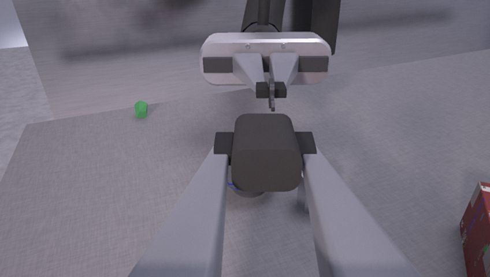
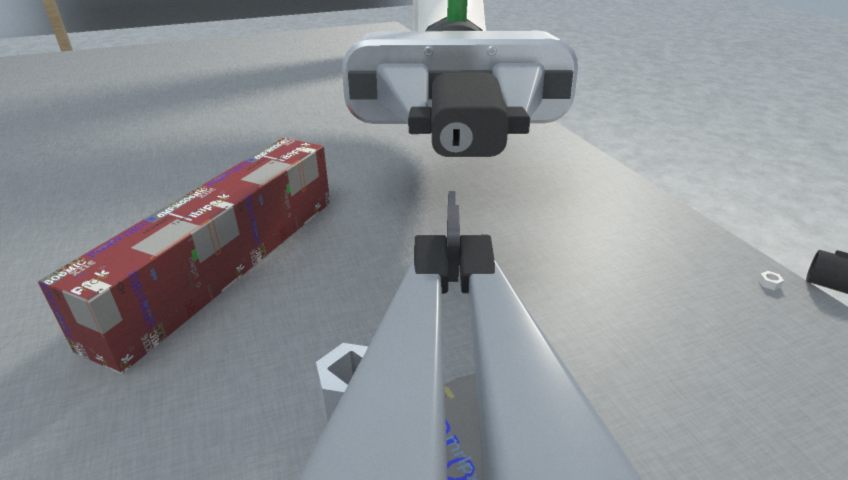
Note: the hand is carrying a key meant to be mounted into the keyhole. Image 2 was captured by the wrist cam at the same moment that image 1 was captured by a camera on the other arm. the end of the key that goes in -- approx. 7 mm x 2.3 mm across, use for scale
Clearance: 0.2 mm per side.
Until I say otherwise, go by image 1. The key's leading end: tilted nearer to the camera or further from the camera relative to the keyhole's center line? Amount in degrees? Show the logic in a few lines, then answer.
Leading end at (273, 108)
30 mm back along its center line: (271, 92)
If it were straight, that would be at (270, 93)
The difference has a component of 0.6 px nearer to the camera
At about 1.28 px/mm, that's 0.6 / 1.28 = 0.5 mm
Its back end leans asin(0.5 / 30) = 1° that way, so its leading end points further from the camera
Final answer: 1° further
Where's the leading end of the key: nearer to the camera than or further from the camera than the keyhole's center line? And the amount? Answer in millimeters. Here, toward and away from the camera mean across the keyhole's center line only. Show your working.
Image 1: leading end at (273, 108), keyhole at (272, 134)
Image 2: leading end at (451, 194), keyhole at (456, 137)
Let g be the gap along the axis, d the offset away from image 1's camera, and s the offset to the right in image 1
s ≈ 2.6 mm
In image 1 it looks 16.8 mm out along the axis: 0.46 g - 0.89 d + 0.01 s = 16.8
In image 2 it looks 18.8 mm out along the axis: 0.44 g + 0.87 d - 0.24 s = 18.8
Solving: g = 40.3 mm, d = 2.0 mm
Final answer: 2.0 mm further
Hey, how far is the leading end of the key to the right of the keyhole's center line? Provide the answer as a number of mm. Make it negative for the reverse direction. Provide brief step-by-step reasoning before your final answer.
Leading end at (273, 108), keyhole at (272, 134)
Gap along the axis ≈ 40.3 mm
Pushed straight in, it lands at (278, 137)
Its miss has a component of 4.8 px to the right
Scale that way ≈ 1.86 px/mm
Offset = 4.8 / 1.86 = 2.6 mm
Final answer: +2.6
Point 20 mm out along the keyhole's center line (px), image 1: (270, 119)
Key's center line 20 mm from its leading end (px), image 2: (452, 227)
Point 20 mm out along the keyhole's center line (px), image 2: (458, 161)
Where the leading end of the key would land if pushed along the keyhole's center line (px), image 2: (448, 141)
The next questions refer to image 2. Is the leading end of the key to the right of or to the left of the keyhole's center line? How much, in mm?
3.0 mm left
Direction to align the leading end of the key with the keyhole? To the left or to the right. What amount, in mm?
3.0 mm right
